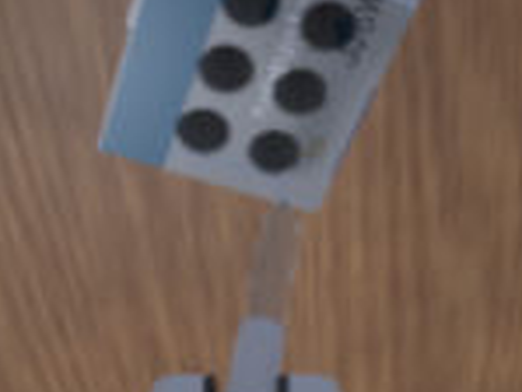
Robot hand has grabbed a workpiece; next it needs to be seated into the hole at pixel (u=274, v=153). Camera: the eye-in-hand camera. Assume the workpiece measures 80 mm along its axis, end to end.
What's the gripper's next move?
Tilt the workpiece's tail end 5 deg right and 2 deg away from the camera, pivoting on its leading end. Move the workpiece 3 mm left and 8 mm toward the camera. Then slide it straight in.

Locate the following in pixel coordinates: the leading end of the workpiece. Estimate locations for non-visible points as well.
(285, 203)

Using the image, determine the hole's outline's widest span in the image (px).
52

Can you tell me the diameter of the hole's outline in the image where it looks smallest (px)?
43

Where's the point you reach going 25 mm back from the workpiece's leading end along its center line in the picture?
(271, 279)

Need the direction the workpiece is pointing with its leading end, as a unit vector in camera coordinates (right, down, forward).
[0.14, -0.58, 0.80]

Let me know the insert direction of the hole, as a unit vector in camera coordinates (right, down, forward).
[0.05, -0.61, 0.79]

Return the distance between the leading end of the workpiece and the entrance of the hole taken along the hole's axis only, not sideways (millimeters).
7

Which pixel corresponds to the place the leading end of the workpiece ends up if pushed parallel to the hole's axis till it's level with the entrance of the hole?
(285, 184)
